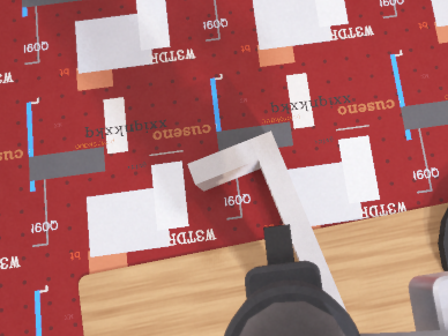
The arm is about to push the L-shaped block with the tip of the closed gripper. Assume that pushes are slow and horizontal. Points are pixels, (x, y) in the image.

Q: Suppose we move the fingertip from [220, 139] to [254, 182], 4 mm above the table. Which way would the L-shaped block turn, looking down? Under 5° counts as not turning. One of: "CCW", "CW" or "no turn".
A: no turn
